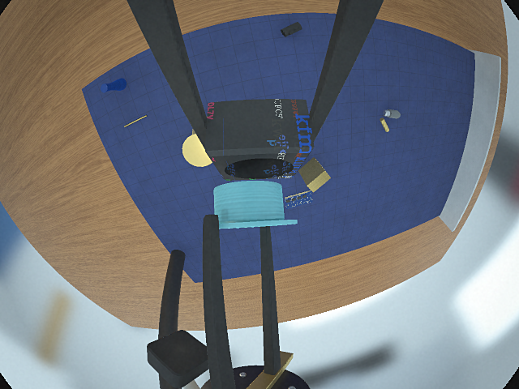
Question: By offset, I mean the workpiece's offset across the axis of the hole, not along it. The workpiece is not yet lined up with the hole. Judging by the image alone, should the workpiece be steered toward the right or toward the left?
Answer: Toward the right

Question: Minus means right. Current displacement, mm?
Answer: 7 mm

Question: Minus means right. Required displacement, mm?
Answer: -7 mm

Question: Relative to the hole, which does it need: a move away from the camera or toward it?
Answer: away

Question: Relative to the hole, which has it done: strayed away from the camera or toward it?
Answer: toward
